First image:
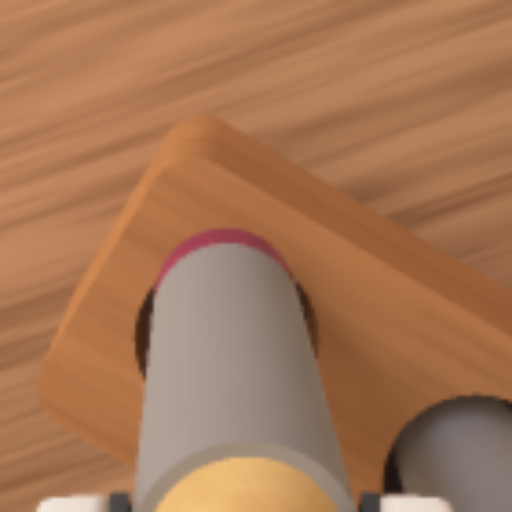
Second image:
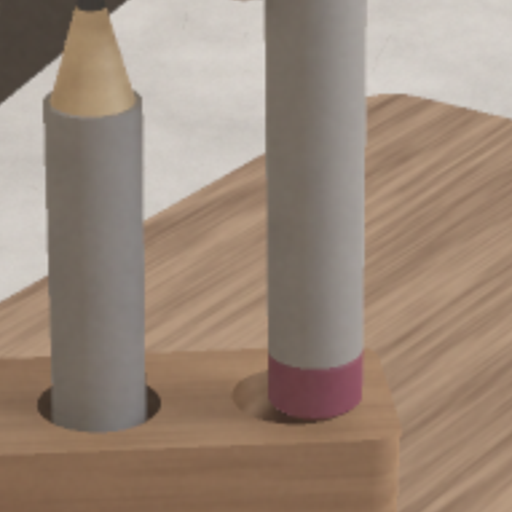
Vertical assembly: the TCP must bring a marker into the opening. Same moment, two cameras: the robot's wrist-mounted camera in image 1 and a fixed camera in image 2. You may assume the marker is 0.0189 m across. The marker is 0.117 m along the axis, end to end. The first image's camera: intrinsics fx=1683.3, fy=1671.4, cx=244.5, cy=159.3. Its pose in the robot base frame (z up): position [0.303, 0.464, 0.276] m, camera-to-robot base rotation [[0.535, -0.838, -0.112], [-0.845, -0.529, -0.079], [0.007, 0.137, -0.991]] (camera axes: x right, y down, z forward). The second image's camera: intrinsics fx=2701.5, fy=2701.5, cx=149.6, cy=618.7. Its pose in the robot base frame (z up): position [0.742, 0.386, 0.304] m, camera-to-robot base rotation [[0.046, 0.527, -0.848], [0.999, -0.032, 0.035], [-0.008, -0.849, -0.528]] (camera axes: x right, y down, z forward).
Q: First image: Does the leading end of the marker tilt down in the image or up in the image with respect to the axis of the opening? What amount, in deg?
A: 0 degrees

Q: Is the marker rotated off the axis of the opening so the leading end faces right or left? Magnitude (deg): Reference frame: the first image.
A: Left, 1 degree

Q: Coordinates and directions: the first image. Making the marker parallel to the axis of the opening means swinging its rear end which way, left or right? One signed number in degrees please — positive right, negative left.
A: -1

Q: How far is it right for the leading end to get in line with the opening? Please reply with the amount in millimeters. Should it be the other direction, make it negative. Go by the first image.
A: 0

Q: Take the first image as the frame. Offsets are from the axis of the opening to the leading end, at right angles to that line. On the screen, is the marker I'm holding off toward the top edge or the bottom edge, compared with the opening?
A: top

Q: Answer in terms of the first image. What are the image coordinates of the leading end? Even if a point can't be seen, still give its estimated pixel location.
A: (225, 295)

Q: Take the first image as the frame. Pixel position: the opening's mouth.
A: (226, 340)

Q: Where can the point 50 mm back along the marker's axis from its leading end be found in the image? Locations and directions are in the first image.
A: (233, 401)

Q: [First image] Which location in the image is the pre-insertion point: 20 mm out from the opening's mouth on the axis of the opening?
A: (226, 379)

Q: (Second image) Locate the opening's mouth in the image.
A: (293, 395)

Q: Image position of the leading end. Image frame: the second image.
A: (315, 399)

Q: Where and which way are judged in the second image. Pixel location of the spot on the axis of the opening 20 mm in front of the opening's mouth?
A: (295, 305)

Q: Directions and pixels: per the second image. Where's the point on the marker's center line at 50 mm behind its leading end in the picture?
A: (315, 166)

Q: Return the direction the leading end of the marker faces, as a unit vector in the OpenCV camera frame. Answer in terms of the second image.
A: [0.03, 0.85, 0.53]

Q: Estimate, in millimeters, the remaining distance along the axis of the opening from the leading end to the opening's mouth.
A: 2 mm

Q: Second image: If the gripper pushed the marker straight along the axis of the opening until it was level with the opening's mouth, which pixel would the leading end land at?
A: (314, 407)

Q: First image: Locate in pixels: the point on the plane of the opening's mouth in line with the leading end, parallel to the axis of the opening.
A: (225, 292)

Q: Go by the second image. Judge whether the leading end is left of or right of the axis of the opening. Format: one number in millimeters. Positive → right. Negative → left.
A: 4

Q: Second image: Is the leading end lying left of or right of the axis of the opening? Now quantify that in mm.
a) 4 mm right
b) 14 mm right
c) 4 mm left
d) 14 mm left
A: a

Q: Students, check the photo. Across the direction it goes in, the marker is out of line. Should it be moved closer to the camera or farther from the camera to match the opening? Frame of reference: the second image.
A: Farther

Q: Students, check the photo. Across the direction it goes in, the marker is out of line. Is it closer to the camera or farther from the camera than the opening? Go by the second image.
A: Closer
